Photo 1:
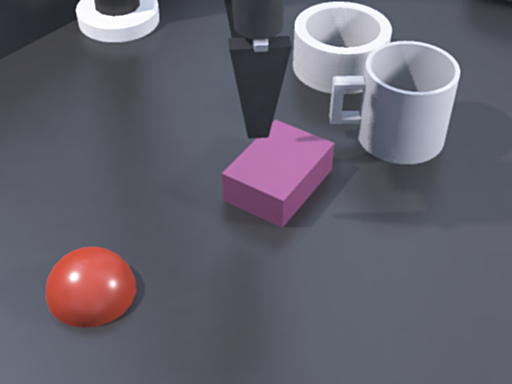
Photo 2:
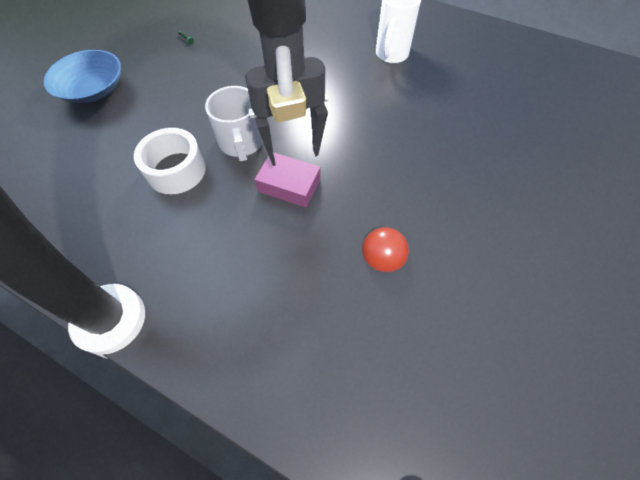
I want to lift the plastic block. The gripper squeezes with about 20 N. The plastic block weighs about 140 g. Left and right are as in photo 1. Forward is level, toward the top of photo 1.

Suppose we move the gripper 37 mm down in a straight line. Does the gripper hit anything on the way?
No
